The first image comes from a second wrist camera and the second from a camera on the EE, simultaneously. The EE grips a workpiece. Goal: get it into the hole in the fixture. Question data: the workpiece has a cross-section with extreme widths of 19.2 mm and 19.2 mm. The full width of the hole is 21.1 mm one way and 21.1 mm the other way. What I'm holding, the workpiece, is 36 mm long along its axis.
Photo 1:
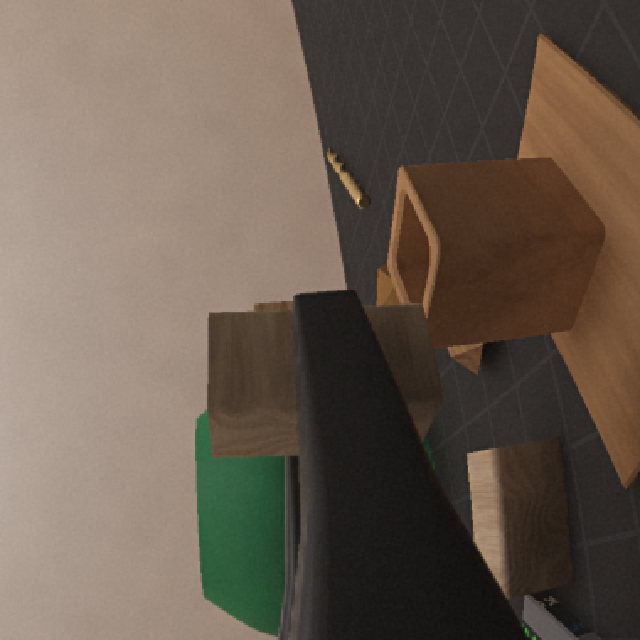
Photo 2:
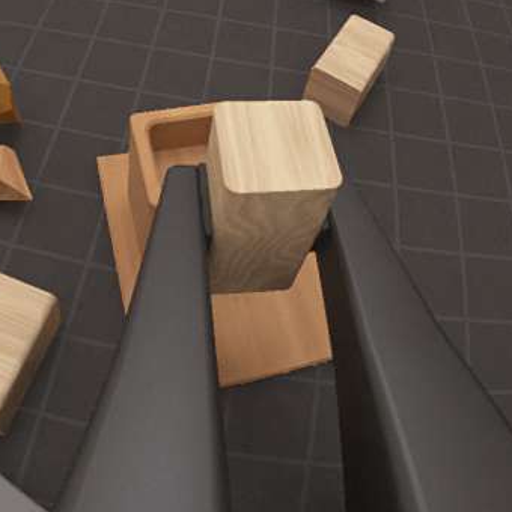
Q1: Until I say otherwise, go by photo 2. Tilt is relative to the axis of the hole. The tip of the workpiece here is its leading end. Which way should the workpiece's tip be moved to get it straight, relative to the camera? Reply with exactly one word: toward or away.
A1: away
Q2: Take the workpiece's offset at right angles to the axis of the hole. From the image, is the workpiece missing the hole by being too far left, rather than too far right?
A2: No
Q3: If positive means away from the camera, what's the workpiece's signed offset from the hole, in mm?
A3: -28.8 mm
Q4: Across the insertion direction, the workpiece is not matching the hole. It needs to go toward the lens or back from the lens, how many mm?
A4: Back from the lens, 28.8 mm.
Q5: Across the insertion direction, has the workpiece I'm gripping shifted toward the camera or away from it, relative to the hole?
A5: It has shifted toward the camera.
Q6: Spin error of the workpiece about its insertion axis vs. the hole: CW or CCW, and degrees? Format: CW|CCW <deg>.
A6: CW 9
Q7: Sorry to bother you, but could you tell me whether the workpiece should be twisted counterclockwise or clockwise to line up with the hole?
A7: Counterclockwise
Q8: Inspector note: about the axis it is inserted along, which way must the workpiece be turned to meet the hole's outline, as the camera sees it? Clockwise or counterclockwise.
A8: counterclockwise
